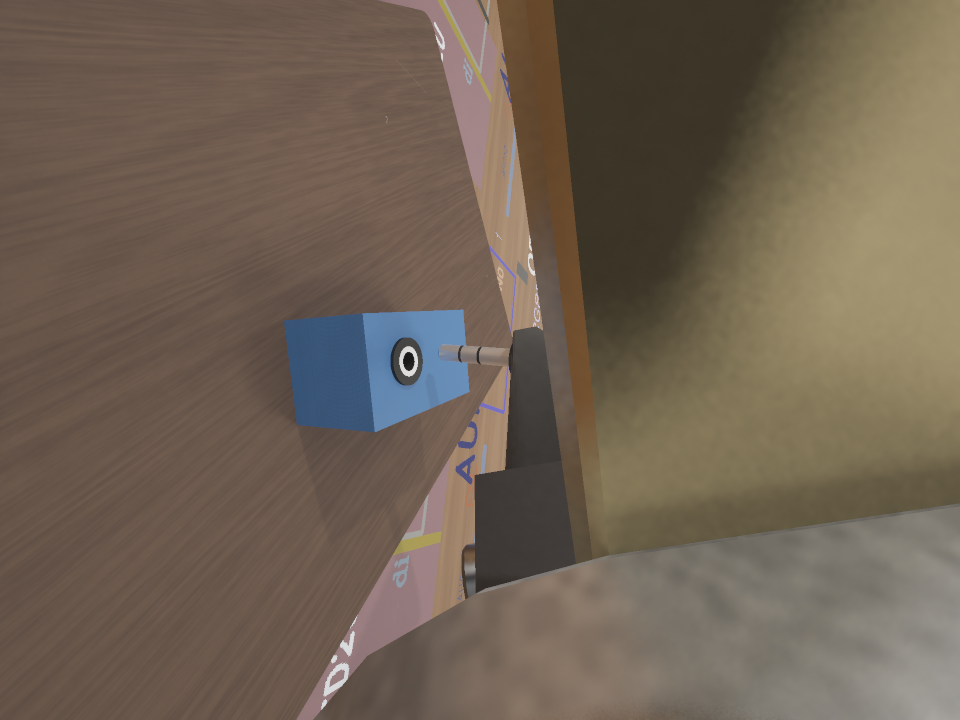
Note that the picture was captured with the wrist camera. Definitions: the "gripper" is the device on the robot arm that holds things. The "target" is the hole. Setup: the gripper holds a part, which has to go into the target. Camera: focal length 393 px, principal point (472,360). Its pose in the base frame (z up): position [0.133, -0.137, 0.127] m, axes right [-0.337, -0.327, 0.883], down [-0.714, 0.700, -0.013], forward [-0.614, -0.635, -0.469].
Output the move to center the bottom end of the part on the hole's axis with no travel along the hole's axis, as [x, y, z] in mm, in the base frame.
[5.8, 10.7, 0.0]

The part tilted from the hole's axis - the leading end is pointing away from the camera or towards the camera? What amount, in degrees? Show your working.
If it were straight, the part would be seen about 57° from end-on
It's seen about 60° from end-on
Its rear end leans 60 - 57 = 3° away from the camera, so its leading end points towards the camera
So: Towards, 3 deg

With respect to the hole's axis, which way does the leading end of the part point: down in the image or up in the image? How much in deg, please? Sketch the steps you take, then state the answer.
Leading end at (441,352)
20 mm back along its center line: (488,356)
If it were straight, that would be at (488,351)
The difference has a component of 5.1 px down in the image
At about 2.78 px/mm, that's 5.1 / 2.78 = 1.8 mm
Its rear end leans asin(1.8 / 20) = 5° that way, so its leading end points up in the image
So: Up, 5 deg

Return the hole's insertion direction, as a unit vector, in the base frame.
[0.00, 0.00, -1.00]

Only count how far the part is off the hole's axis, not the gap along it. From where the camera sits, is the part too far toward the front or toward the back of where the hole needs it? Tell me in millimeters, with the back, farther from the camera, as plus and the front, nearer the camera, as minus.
+11.8 mm

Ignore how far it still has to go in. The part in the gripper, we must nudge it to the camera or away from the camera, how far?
To the camera, 11.8 mm.

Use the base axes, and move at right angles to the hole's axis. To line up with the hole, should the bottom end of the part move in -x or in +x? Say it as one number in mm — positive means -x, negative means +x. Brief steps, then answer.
Move down in the image ≈ 3.1 mm, along [-0.73, 0.69, 0.00]
Move away from the camera ≈ -11.8 mm, along [-0.69, -0.73, 0.00]
x: 3.1 × -0.73 + -11.8 × -0.69 = 5.9 mm
So: -5.9

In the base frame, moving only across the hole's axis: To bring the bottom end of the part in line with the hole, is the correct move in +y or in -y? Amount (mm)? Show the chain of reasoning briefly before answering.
Move down in the image ≈ 3.1 mm, along [-0.73, 0.69, 0.00]
Move away from the camera ≈ -11.8 mm, along [-0.69, -0.73, 0.00]
y: 3.1 × 0.69 + -11.8 × -0.73 = 10.8 mm
So: +y, 10.8 mm

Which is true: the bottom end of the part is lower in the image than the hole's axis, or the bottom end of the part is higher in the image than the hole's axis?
Higher

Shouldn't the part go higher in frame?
No

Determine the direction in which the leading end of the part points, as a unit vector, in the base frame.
[0.09, -0.04, -1.00]

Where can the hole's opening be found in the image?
(408,361)

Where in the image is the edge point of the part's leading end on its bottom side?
(440,358)

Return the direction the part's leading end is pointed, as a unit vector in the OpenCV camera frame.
[-0.90, -0.08, 0.44]

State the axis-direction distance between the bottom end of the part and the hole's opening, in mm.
6.4 mm

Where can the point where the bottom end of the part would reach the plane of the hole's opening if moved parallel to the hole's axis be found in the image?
(427,352)
